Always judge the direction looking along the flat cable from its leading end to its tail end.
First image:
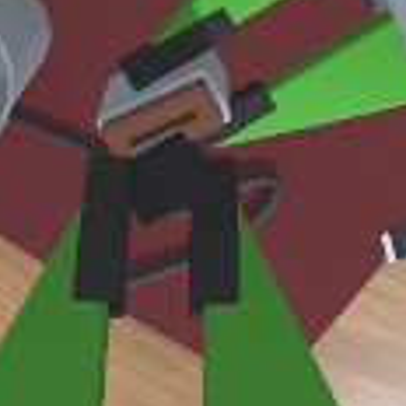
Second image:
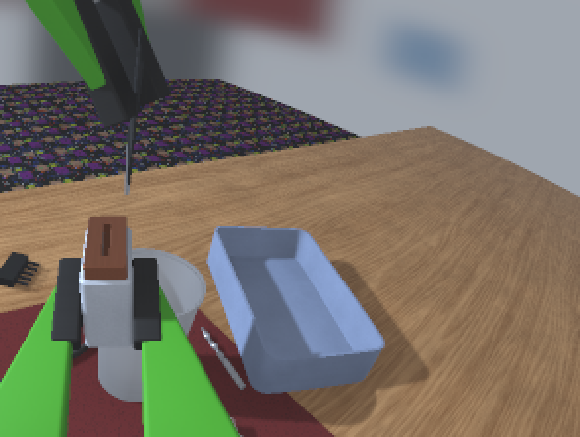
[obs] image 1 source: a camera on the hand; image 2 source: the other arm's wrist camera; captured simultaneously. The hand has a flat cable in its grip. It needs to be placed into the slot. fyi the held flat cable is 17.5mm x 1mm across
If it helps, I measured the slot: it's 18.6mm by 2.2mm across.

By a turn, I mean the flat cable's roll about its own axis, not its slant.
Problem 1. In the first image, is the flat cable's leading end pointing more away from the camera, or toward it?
Away

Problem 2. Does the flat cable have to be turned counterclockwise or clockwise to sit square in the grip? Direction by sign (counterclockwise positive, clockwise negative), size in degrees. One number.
29
